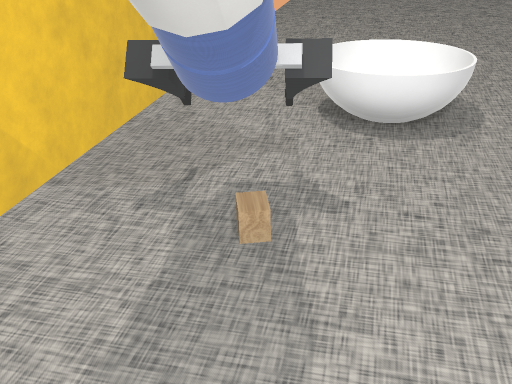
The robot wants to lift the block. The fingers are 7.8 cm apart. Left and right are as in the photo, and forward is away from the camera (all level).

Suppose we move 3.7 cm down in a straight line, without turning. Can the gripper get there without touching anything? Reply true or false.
true
